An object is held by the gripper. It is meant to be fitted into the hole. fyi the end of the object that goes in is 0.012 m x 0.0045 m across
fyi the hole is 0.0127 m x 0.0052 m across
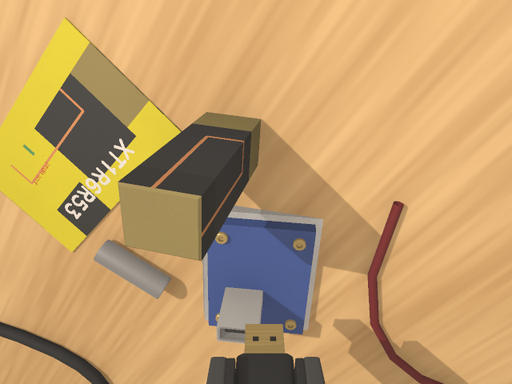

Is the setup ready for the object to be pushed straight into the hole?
Not yet. Swing the object's back end 5.5° left and 6.0° to the near side, pivoting on its tip. Twist it 2.1° clockwise, as seen from its back end. Move the object 9 mm left and 14 mm to the far side. Then slide it straight in.
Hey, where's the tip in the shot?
(264, 327)
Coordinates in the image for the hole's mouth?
(237, 335)
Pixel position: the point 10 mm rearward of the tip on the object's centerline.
(264, 355)
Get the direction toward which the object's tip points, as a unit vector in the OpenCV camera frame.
[0.00, -0.55, 0.83]
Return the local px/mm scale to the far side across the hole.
2.0
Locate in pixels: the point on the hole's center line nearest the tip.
(234, 353)
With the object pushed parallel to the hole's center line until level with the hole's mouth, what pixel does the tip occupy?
(265, 310)
